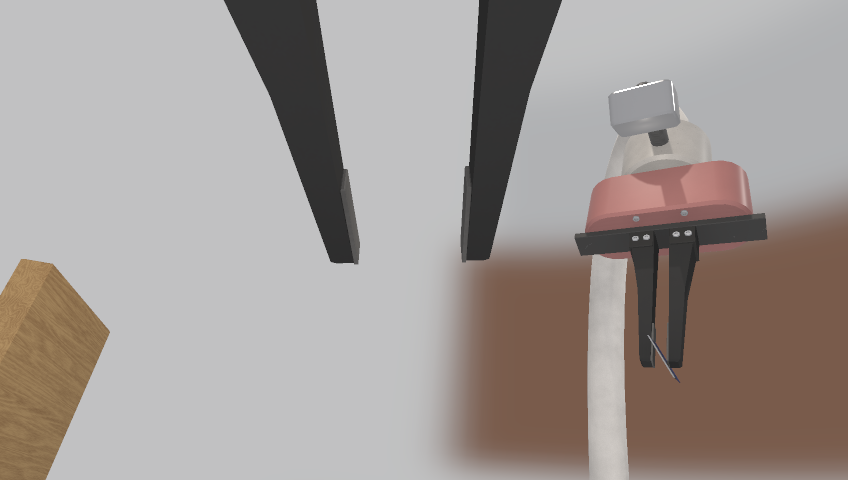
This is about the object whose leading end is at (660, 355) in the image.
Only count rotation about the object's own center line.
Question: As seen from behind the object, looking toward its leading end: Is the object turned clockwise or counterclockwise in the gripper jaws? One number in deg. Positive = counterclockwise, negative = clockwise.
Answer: -28

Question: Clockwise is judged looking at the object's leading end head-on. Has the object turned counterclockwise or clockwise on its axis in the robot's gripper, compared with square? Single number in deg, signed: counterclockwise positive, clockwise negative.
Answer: +28

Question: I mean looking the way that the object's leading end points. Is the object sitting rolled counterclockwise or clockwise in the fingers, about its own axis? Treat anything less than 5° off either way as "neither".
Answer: Clockwise

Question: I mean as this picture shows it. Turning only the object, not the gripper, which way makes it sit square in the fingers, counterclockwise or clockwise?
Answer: Clockwise
